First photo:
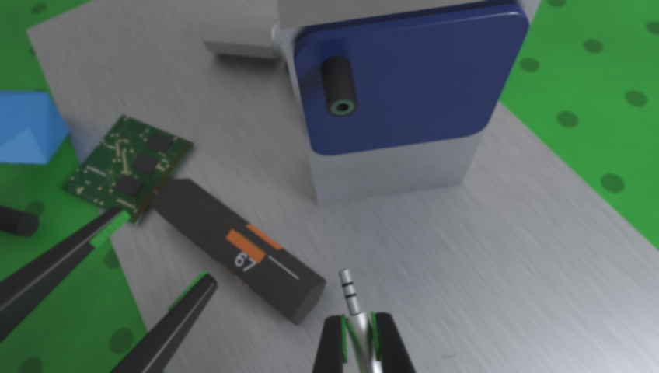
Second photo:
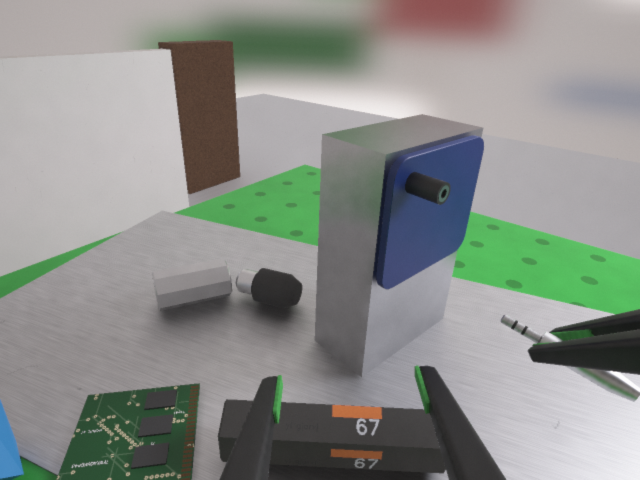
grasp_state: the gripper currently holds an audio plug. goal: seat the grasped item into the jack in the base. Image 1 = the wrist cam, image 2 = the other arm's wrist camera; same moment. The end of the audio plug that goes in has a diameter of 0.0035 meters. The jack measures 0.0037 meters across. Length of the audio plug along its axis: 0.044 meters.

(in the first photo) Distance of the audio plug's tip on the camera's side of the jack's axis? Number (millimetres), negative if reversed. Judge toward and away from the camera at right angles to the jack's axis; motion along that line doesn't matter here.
-35

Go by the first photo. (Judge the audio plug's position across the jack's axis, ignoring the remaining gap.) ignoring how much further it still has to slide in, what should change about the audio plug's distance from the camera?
make it closer

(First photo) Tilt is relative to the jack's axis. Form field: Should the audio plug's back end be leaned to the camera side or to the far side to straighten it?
The back end should be leaned 9° to the camera side.

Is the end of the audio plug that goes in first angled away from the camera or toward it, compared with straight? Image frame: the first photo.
toward

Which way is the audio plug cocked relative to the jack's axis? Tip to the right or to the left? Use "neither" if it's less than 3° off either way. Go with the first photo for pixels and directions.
left

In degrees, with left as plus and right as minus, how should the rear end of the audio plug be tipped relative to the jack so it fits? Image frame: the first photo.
+7°
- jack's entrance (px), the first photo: (342, 107)
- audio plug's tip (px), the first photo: (343, 269)
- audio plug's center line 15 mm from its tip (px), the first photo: (356, 318)
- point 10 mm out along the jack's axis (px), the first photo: (347, 137)
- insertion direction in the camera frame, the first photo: [-0.12, -0.87, 0.47]
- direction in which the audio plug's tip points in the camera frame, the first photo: [-0.26, -0.91, 0.32]
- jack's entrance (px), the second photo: (443, 193)
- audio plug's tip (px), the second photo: (502, 317)
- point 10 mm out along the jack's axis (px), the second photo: (467, 201)
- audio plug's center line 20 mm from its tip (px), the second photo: (558, 350)
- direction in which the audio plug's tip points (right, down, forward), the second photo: [-0.75, -0.46, 0.47]
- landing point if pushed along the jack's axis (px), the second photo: (421, 276)
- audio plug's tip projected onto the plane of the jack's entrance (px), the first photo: (329, 171)

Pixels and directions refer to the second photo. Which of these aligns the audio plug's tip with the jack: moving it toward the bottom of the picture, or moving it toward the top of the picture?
up

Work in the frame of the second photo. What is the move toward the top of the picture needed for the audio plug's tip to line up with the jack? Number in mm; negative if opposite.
33

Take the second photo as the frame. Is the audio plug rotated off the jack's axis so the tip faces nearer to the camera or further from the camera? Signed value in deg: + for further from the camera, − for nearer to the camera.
-11

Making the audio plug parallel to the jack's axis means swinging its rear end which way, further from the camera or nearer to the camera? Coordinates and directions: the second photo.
nearer
